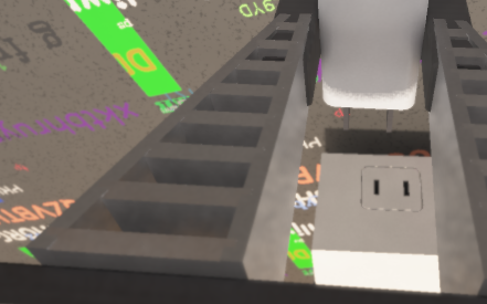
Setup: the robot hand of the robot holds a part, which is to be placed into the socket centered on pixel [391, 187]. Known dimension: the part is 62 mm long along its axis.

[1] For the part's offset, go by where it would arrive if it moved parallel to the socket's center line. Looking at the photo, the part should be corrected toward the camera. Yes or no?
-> No
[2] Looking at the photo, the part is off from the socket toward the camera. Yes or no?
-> Yes
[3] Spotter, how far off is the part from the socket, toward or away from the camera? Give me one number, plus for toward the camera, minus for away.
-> +19.6 mm
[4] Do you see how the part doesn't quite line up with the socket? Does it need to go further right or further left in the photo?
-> It needs to go further right.
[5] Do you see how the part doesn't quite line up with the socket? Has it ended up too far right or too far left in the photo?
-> It's ended up too far left.
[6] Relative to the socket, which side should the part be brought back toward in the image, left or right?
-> Right
